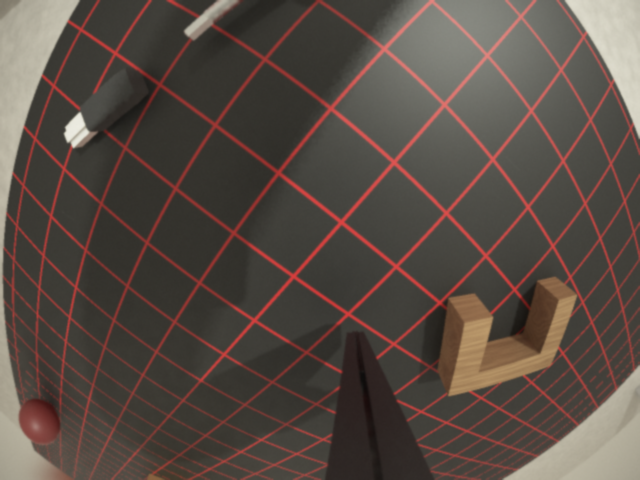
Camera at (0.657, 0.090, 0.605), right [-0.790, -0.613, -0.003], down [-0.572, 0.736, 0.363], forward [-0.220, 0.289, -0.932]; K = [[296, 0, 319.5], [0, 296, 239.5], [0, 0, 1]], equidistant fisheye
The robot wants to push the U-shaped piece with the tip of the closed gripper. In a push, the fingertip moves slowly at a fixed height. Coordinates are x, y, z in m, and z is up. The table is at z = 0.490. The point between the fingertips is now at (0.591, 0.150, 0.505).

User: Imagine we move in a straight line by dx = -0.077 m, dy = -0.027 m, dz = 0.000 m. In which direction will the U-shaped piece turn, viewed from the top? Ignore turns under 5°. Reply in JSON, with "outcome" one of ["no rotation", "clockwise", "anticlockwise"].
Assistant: {"outcome": "anticlockwise"}

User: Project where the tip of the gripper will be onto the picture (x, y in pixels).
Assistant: (488, 367)
